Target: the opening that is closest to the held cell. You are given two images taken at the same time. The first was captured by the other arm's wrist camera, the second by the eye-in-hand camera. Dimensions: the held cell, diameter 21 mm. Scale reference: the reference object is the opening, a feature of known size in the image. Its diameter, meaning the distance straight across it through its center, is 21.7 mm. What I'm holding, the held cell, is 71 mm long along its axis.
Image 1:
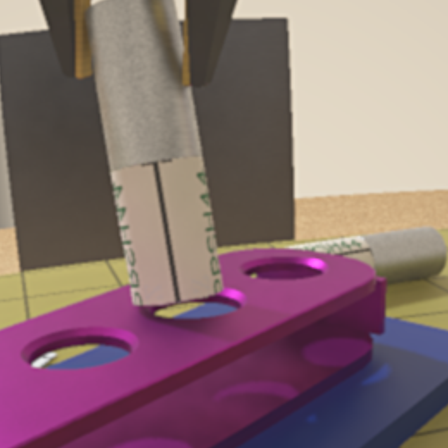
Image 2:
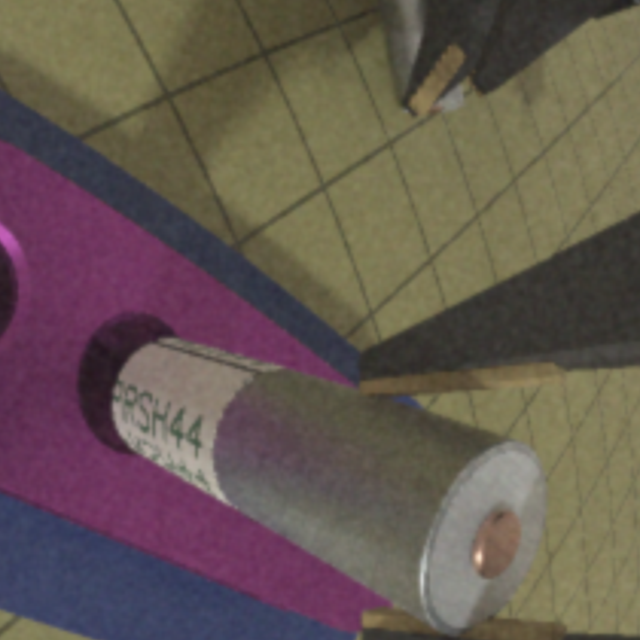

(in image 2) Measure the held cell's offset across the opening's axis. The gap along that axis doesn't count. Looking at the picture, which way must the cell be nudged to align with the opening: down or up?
Up

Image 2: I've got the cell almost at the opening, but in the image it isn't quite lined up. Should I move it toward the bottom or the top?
top

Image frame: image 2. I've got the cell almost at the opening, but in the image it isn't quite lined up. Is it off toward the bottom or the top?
bottom

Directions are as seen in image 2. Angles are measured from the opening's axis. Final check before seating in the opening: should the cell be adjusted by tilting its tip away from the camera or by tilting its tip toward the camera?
It should be adjusted by tilting its tip 8° toward the camera.

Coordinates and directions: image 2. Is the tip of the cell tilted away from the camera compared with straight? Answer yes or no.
yes

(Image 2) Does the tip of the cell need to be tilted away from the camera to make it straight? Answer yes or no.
no

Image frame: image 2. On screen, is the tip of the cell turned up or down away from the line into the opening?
up

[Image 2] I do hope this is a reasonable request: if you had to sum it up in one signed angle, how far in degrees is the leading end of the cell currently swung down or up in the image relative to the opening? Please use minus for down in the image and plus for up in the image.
+9°

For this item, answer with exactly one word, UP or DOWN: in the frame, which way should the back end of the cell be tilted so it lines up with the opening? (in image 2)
UP

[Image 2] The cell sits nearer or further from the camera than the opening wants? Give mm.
Further, 5 mm.

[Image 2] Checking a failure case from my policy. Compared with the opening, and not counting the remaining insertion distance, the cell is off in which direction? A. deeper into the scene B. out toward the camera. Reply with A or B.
A
